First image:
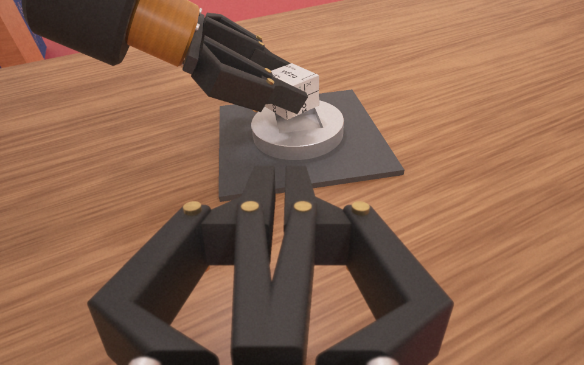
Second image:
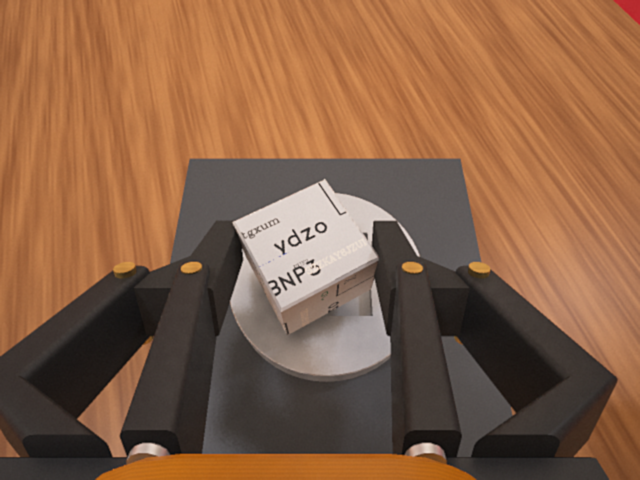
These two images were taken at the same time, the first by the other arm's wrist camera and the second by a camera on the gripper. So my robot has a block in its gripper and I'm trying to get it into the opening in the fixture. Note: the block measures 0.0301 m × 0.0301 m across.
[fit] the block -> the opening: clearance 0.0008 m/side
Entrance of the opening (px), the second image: (324, 272)
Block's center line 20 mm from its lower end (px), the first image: (288, 80)

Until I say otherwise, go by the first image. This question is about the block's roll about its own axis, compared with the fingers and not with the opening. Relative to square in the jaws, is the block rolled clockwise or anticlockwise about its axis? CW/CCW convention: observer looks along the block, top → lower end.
Anticlockwise
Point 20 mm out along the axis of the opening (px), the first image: (296, 94)
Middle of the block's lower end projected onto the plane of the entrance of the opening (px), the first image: (291, 116)
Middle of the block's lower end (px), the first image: (290, 105)
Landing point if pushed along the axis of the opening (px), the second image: (307, 283)

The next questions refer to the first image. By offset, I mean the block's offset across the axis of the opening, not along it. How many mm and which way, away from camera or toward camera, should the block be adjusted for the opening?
5 mm toward the camera.

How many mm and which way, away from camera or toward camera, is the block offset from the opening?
5 mm away from the camera.
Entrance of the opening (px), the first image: (297, 119)

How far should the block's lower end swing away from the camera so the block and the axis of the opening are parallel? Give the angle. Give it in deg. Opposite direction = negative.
0

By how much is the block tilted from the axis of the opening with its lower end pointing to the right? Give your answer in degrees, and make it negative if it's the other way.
0
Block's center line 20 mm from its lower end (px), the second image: (305, 245)
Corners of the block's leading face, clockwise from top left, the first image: (263, 105), (293, 93), (318, 106), (286, 120)
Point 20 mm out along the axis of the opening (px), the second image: (325, 246)

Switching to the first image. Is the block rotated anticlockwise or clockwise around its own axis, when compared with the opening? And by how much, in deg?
Anticlockwise, 29°

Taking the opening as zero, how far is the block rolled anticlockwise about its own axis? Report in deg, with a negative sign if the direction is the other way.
29
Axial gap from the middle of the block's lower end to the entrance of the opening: 9 mm
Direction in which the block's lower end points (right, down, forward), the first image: [0.06, 0.76, 0.65]
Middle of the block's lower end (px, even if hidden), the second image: (307, 273)

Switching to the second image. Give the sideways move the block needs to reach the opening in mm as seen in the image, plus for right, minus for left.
+6 mm

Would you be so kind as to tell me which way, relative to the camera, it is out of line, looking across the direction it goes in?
Toward the camera

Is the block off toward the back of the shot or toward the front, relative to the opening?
Toward the front
